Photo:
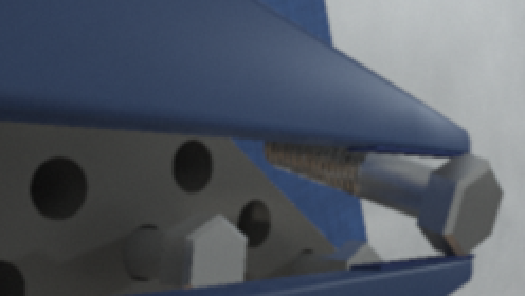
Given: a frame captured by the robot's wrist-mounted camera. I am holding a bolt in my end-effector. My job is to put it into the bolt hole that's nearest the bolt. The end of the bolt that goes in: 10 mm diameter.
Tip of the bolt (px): (281, 142)
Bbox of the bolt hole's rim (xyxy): [172, 139, 213, 193]
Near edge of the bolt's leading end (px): (263, 140)
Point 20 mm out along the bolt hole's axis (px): (269, 171)
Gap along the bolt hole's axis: 24 mm
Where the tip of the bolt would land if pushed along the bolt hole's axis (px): (189, 138)
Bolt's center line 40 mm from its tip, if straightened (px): (463, 150)
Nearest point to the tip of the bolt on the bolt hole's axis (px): (284, 172)

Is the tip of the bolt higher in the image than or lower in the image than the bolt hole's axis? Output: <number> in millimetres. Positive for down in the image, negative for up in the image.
-6

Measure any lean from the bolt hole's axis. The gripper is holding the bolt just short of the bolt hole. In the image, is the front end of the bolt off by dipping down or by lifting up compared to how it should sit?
up

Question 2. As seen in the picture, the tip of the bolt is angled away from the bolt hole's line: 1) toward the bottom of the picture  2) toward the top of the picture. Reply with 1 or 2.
2

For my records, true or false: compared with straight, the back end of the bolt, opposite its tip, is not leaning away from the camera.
True

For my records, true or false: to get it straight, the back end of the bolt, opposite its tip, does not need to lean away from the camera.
False

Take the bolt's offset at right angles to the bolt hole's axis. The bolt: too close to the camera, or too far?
Too close

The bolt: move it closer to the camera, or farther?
Farther
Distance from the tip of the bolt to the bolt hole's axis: 6 mm
